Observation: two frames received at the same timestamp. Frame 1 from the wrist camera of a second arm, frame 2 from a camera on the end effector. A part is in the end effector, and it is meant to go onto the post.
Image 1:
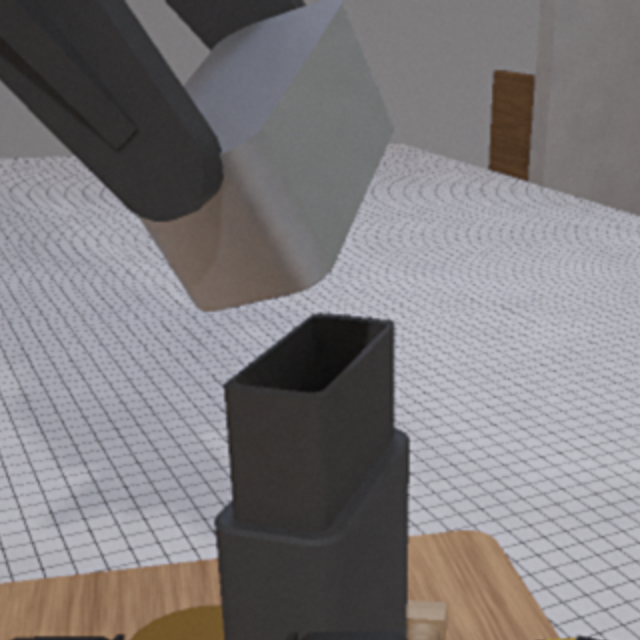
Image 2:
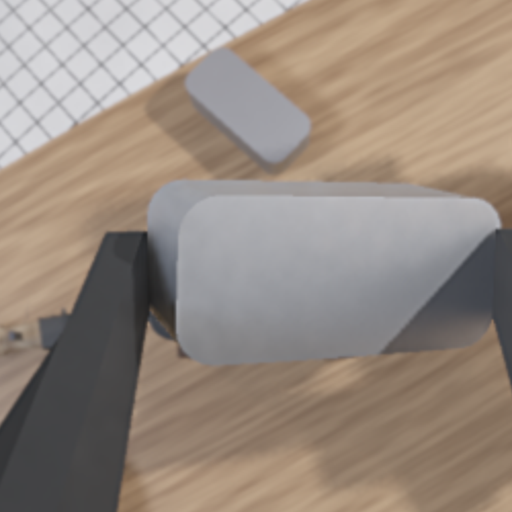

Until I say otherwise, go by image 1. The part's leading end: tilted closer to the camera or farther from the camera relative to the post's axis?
Farther
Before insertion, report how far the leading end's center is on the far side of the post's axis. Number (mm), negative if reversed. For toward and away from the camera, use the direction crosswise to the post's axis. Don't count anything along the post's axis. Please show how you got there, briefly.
Leading end at x=302, y=210, post at x=317, y=350
Gap along the axis ≈ 19.9 mm
Pushed straight on, it lands at x=307, y=365
Its miss has a component of 14.3 px closer to the camera
Scale that way ≈ 2.52 px/mm
Offset = 14.3 / 2.52 = 5.7 mm
Answer: -5.7
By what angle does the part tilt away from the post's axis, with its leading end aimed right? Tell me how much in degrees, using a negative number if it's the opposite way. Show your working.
Leading end at x=302, y=210
10 mm back along its center line: x=264, y=135
If it were straight, that would be at x=299, y=123
The difference has a component of 35.8 px left
At about 8.75 px/mm, that's 35.8 / 8.75 = 4.1 mm
Its tail end leans asin(4.1 / 10) = 24° that way, so its leading end points right
Answer: +24
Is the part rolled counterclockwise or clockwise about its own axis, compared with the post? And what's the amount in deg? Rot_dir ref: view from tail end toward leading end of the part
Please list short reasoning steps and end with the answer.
Across its leading end, its midline runs from x=240, y=226 to x=368, y=193
Matched to the post, that would run from x=240, y=226 to x=368, y=193
So it's rolled about 0°
Answer: 0 degrees
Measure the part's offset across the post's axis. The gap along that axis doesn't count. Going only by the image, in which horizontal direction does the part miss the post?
Leftward
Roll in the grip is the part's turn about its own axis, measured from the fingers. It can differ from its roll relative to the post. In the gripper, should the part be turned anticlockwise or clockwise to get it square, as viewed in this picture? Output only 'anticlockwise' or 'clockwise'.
anticlockwise
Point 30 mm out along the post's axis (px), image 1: x=310, y=117
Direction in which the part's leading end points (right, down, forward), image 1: [0.34, 0.69, 0.64]
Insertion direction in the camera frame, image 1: [-0.04, 0.89, 0.45]
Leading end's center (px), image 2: x=296, y=251
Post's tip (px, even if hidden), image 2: x=256, y=275
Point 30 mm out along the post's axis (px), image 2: x=247, y=246
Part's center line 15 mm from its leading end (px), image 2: x=345, y=275
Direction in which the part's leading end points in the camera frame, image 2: [-0.35, -0.15, 0.93]
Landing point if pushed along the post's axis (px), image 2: x=294, y=269
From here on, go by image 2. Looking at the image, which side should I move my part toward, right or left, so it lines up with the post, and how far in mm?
Left, 5.8 mm
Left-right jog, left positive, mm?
5.8 mm
